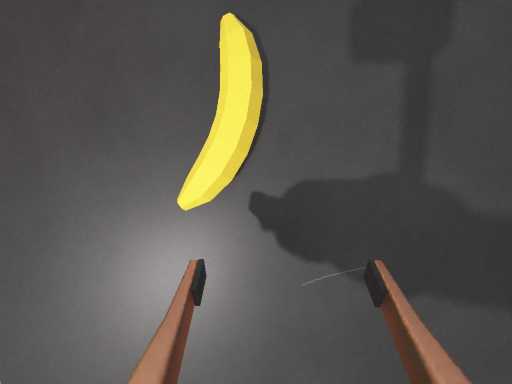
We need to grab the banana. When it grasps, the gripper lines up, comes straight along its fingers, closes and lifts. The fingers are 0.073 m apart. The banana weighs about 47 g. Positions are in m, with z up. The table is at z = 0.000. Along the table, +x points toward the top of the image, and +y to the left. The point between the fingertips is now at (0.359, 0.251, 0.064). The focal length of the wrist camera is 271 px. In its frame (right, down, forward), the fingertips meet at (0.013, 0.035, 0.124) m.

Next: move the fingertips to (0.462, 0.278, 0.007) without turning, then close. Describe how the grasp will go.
It's held firmly, and lifts cleanly.

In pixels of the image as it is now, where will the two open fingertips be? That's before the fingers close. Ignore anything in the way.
(181, 83) and (293, 81)

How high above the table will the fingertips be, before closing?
0.007 m

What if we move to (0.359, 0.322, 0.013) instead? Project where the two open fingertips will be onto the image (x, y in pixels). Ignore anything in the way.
(113, 241) and (225, 241)

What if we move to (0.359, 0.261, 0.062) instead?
(184, 265) and (341, 266)

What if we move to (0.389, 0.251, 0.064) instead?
(204, 201) and (366, 200)

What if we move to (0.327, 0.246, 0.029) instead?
(226, 300) and (350, 301)

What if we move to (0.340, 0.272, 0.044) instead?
(174, 288) and (310, 289)

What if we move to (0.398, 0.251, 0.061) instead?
(206, 182) and (364, 182)

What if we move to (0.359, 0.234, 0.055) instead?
(243, 261) and (393, 262)
